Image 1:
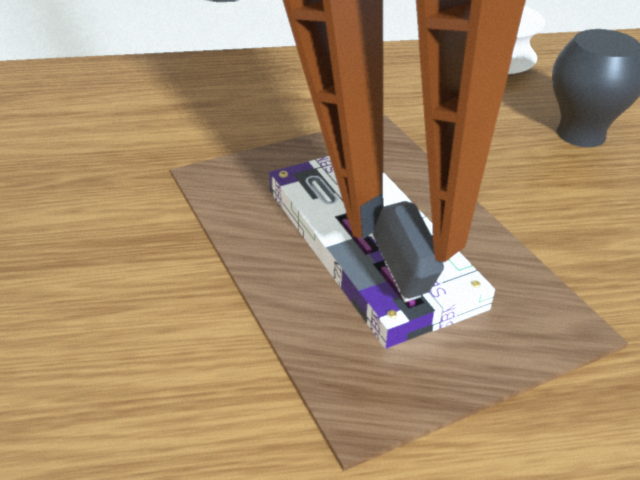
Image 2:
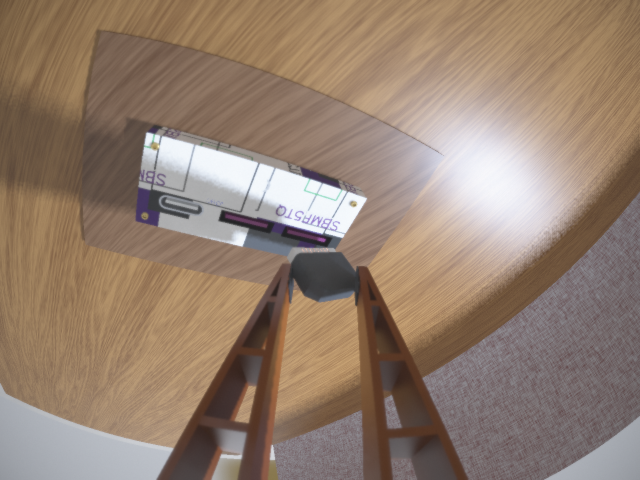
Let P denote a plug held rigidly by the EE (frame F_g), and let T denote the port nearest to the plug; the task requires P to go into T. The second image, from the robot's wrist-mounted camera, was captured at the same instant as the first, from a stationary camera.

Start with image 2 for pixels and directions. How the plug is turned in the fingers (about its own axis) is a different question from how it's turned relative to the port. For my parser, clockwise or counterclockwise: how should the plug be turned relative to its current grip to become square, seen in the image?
counterclockwise
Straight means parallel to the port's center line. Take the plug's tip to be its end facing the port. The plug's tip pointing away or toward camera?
toward
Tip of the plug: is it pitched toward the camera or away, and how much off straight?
Toward, 12.4°
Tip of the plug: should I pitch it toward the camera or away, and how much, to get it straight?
Away, 12.4°
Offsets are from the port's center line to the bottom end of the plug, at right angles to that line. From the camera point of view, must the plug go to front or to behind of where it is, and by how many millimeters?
To front, 2.6 mm
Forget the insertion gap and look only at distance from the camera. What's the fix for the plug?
Move it toward the camera.
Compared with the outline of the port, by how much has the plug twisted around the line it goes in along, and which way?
Clockwise, 2.6°.
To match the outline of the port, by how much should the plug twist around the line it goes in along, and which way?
Anticlockwise, 2.6°.
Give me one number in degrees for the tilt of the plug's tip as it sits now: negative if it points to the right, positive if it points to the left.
+16.0°
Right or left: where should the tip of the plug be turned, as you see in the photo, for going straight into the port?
right
